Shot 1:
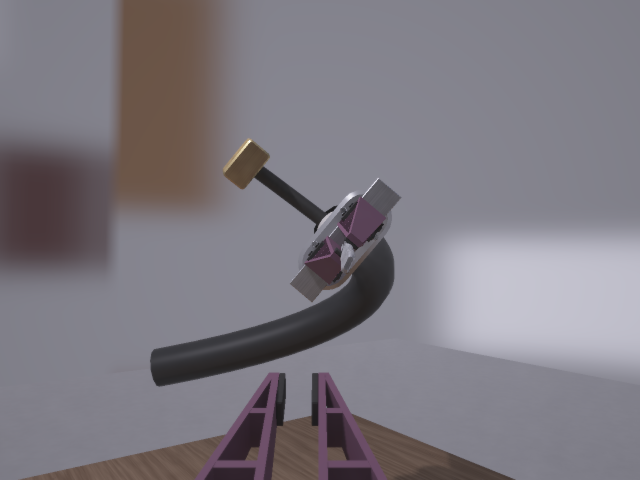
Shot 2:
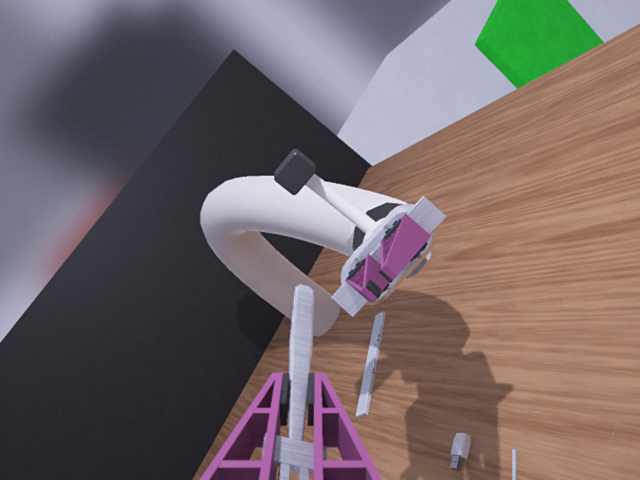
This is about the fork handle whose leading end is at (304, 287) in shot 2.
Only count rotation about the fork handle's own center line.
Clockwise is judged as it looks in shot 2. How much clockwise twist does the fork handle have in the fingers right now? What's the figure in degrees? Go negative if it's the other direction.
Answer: 16

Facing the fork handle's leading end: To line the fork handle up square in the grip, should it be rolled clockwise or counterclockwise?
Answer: Clockwise
